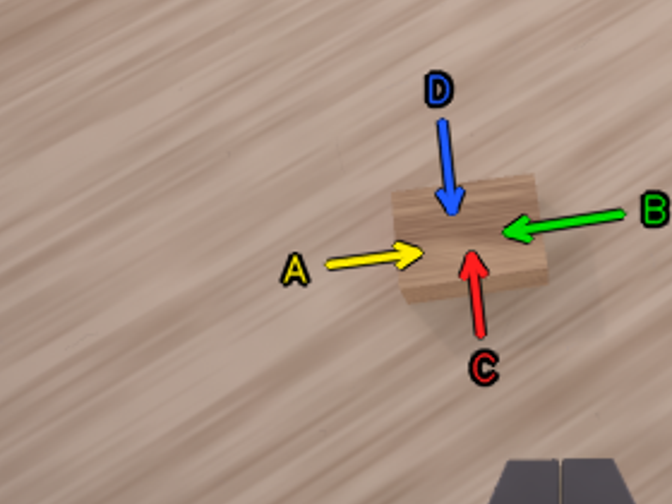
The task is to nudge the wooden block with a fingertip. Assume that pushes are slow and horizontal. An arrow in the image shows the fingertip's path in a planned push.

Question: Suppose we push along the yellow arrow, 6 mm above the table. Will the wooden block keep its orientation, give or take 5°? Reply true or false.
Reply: true
